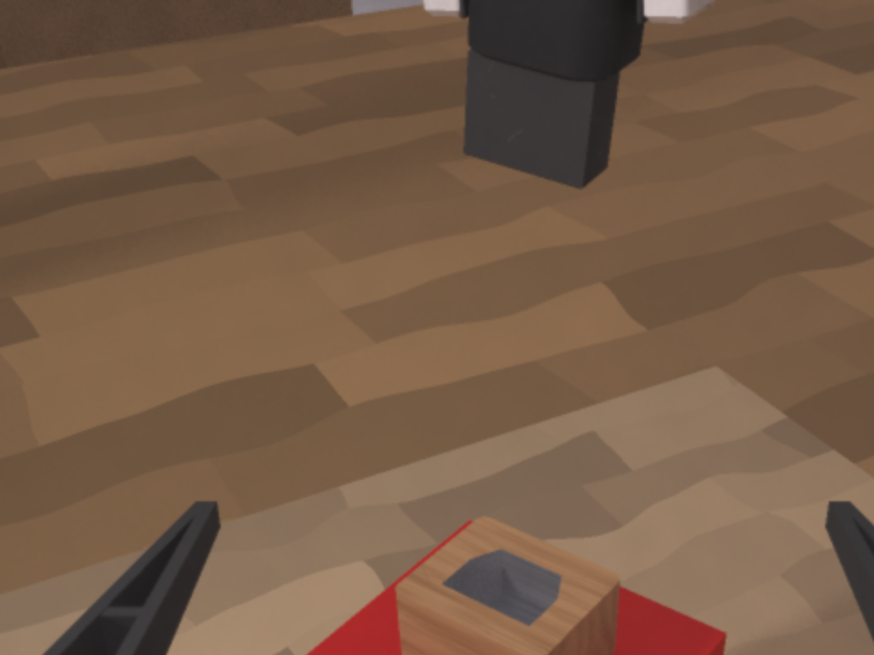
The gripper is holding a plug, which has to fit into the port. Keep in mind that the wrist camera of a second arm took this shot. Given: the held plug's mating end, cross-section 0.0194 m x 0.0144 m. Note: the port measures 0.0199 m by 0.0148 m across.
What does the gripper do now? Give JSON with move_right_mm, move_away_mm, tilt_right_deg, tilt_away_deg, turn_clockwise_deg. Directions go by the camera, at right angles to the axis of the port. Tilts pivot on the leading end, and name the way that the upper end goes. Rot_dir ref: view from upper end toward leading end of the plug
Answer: {"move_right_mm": -5.9, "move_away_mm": -7.5, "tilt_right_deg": -4, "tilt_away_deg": 3, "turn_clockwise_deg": 8}
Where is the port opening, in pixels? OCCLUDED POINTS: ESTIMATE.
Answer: (508, 583)
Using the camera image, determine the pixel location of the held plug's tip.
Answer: (544, 155)
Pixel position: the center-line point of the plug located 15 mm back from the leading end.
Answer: (553, 52)
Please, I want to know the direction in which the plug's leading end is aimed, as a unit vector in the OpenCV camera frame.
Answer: [-0.08, 0.74, 0.67]
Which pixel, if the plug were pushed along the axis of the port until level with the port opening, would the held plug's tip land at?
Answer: (539, 557)
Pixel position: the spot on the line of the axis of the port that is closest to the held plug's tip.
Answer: (503, 174)
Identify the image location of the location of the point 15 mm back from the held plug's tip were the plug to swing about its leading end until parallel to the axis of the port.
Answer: (545, 49)
